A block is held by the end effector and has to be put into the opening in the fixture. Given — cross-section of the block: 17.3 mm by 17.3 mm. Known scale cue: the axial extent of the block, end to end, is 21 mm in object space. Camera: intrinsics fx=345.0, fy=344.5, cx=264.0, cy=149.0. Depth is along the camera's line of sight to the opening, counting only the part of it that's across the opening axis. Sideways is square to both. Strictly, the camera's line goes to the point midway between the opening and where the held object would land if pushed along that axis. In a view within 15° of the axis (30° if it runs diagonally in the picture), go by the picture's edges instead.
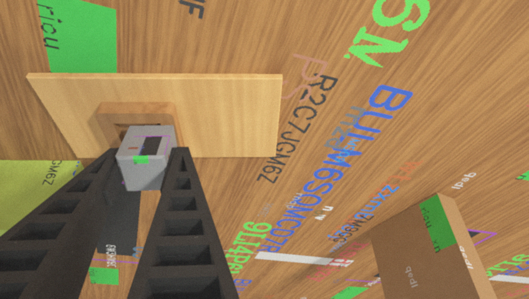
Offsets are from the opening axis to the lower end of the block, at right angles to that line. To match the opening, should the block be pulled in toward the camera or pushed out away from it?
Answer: Pushed out

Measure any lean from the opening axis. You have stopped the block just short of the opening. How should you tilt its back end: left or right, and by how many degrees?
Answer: Right, 4°

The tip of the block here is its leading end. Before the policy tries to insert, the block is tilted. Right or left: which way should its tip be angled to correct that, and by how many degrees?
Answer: Left, 4 degrees

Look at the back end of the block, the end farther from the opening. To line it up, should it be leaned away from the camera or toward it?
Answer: Away

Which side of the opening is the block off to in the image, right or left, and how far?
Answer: Right, 5.6 mm
